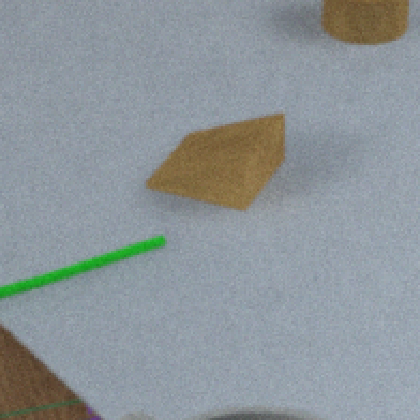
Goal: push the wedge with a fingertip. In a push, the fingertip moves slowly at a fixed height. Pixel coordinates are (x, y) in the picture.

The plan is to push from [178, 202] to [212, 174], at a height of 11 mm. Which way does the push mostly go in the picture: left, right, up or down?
right

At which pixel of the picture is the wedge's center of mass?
[228, 160]

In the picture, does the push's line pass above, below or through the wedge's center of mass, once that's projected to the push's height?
Through it

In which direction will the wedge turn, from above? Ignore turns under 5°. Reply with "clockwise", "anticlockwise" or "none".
none
